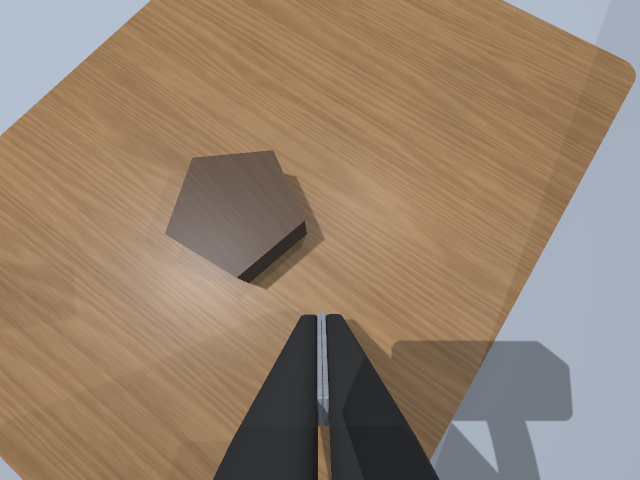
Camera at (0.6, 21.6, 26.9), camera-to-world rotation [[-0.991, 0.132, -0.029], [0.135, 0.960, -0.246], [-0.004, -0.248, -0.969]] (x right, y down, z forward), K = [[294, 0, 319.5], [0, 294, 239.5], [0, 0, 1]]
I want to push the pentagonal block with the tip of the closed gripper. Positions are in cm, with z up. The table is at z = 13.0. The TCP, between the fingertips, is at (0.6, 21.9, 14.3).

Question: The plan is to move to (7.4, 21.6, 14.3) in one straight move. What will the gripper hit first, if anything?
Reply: Nothing
